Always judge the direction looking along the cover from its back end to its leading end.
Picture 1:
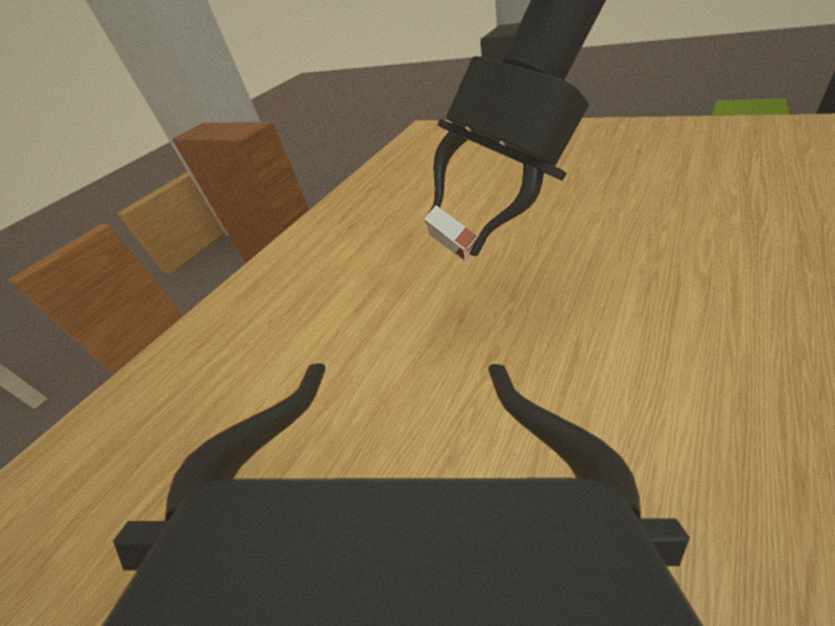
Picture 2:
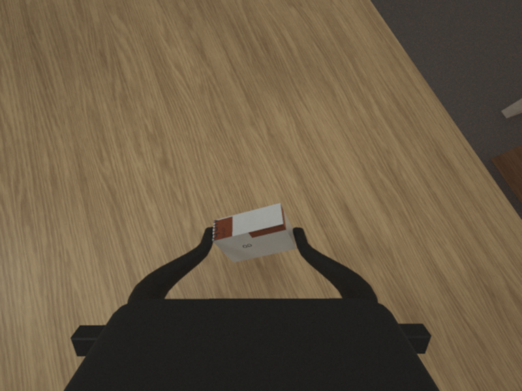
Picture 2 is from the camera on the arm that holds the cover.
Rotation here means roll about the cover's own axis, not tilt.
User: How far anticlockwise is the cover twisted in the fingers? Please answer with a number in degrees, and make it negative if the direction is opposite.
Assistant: 21

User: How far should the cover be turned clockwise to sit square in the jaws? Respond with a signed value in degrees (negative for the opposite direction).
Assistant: 21
